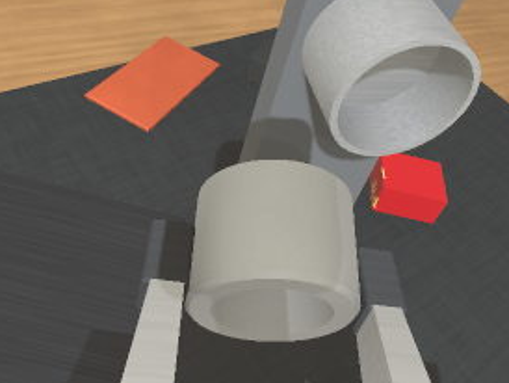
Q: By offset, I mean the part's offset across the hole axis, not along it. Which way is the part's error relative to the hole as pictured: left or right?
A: Left
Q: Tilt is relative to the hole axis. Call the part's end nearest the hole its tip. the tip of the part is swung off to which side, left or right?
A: right
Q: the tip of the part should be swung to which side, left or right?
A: left
